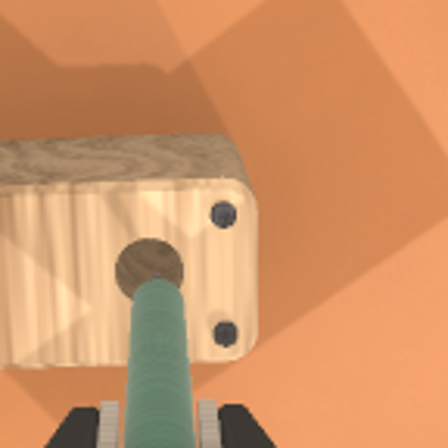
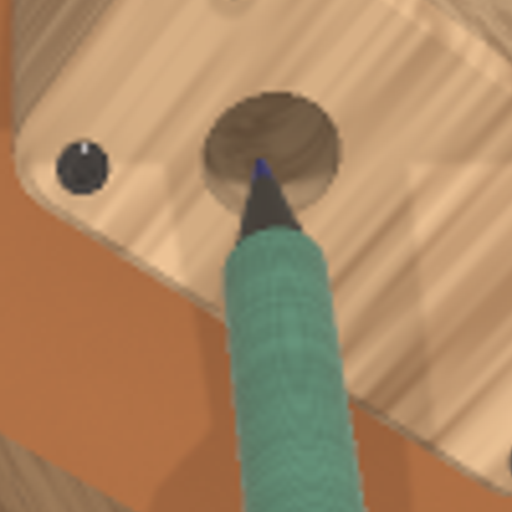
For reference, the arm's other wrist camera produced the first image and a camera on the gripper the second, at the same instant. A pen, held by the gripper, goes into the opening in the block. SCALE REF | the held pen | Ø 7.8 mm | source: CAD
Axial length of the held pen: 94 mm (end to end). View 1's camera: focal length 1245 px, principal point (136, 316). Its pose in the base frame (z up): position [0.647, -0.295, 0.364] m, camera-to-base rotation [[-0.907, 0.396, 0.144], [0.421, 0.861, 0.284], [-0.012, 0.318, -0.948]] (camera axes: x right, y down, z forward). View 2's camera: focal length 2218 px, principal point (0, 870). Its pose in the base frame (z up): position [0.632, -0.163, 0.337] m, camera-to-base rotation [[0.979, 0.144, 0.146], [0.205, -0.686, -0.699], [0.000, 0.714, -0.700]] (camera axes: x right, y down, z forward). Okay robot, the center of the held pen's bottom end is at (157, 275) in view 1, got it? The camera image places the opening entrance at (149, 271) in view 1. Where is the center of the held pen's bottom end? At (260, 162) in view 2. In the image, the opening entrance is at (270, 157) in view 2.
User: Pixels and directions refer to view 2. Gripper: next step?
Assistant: It's lined up and straight, so slide it straight in.
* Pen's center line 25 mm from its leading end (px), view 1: (158, 322)
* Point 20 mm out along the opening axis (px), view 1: (149, 311)
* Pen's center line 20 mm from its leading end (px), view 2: (278, 302)
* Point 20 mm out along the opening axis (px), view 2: (294, 290)
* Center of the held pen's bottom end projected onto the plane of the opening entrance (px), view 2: (258, 148)
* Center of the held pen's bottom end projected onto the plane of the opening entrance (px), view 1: (157, 271)

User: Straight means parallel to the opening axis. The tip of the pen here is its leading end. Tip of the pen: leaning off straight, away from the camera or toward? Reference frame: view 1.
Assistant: Away

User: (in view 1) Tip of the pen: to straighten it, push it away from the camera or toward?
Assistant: Toward
